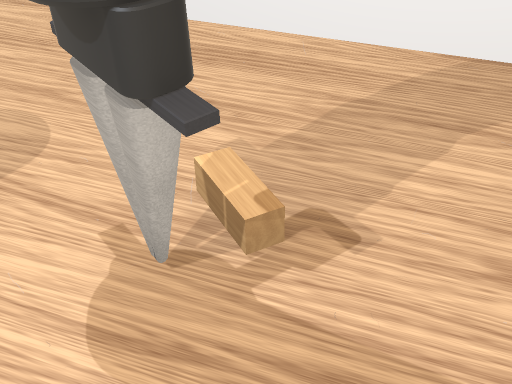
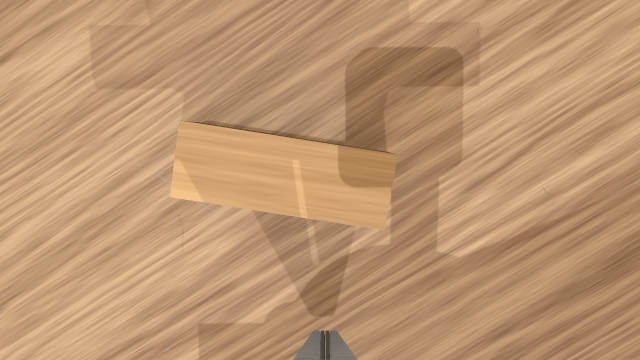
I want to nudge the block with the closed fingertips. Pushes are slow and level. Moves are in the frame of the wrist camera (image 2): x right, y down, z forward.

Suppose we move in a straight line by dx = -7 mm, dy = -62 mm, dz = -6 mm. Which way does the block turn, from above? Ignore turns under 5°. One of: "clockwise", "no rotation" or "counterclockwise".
counterclockwise

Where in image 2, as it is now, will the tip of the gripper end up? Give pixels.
(302, 149)

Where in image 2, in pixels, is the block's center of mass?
(286, 172)

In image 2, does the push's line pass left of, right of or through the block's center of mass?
Right of it
